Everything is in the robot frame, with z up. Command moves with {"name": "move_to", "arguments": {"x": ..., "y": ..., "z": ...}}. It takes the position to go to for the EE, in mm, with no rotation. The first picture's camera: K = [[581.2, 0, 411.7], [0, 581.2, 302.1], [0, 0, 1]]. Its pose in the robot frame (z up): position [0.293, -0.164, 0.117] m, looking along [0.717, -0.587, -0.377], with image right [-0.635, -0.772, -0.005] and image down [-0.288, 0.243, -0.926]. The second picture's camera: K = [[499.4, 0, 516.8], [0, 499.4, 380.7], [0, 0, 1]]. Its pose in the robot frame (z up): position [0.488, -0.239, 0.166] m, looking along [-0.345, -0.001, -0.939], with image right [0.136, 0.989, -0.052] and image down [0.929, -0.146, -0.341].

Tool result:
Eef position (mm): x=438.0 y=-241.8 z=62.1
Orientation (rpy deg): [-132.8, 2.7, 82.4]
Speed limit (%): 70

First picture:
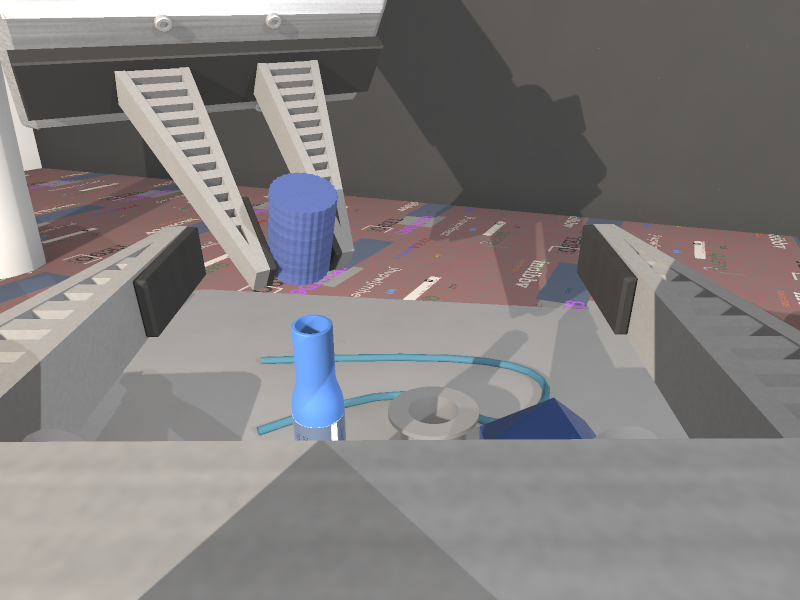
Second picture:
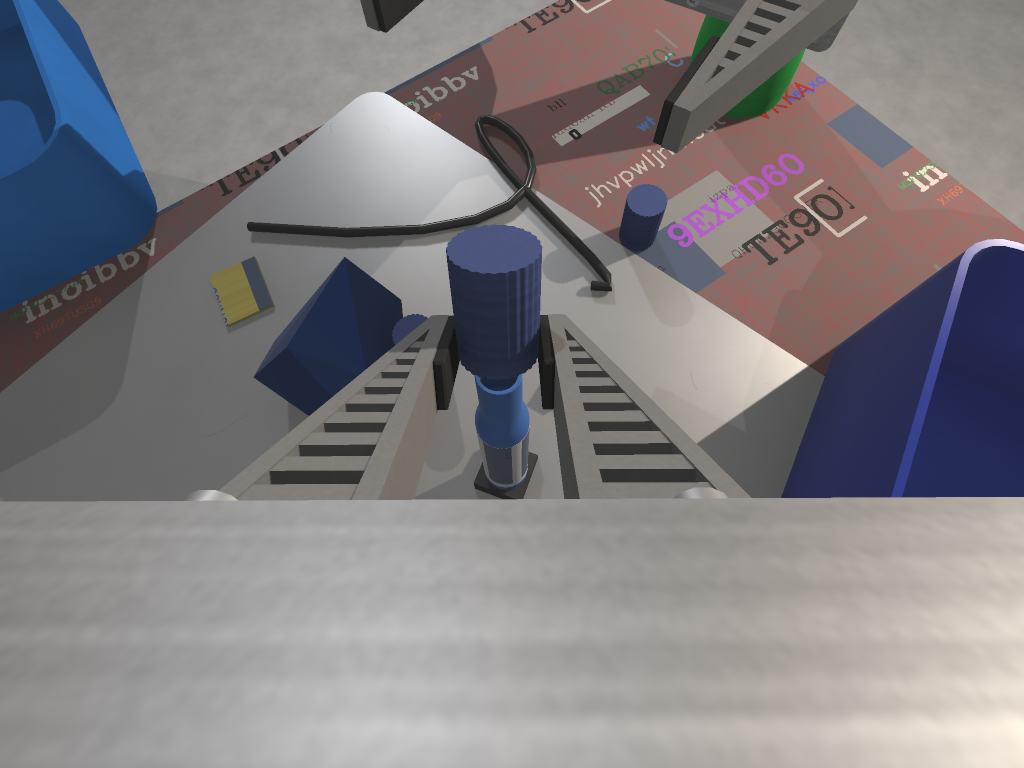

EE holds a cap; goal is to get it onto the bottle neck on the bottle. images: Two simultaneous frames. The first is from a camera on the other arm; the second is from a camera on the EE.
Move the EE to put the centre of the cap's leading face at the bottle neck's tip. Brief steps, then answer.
Now at x=438.0 y=-241.8 z=62.1
Move by x=-2.5 y=-1.4 z=-19.4
x: 438.0 - 2.5 = 435.5
y: -241.8 - 1.4 = -243.2
z: 62.1 - 19.4 = 42.7
=> {"name": "move_to", "arguments": {"x": 435.5, "y": -243.2, "z": 42.7}}

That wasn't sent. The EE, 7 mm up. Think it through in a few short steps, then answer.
Now at x=438.0 y=-241.8 z=62.1
Move by x=0.0 y=0.0 z=7.0
x: 438.0 + 0.0 = 438.0
y: -241.8 + 0.0 = -241.8
z: 62.1 + 7.0 = 69.1
=> {"name": "move_to", "arguments": {"x": 438.0, "y": -241.8, "z": 69.1}}
